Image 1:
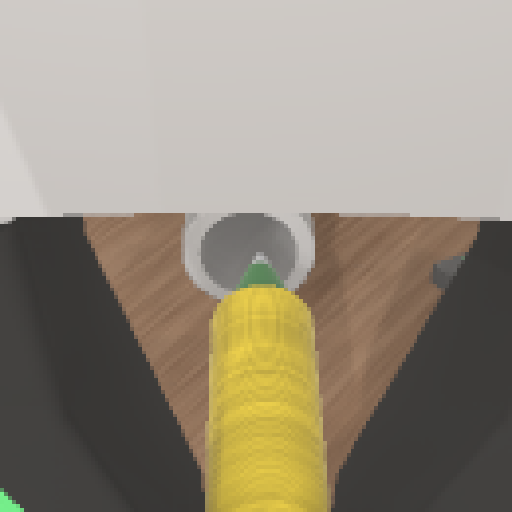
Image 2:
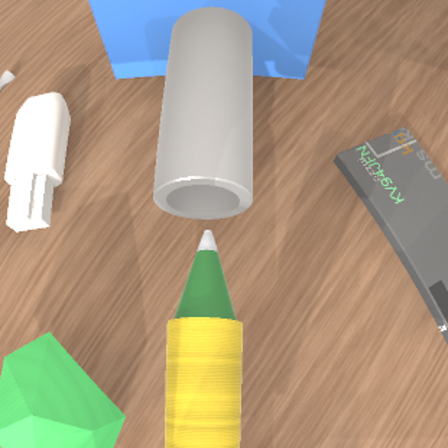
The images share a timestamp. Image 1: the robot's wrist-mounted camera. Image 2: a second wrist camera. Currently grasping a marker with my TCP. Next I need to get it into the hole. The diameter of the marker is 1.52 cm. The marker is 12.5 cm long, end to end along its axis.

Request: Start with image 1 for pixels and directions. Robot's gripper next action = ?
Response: Shift the marker 2 mm to the left and 5 mm away from the viewer. Then slide it straight in.
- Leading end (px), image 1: (259, 257)
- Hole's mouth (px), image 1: (248, 253)
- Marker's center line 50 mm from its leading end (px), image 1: (266, 467)
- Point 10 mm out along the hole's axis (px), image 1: (249, 285)
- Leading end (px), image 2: (208, 231)
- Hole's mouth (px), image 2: (202, 201)
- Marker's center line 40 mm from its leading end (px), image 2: (202, 425)
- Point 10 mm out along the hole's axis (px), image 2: (201, 241)
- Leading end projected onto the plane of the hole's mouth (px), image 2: (209, 191)
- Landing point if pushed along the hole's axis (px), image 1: (259, 228)
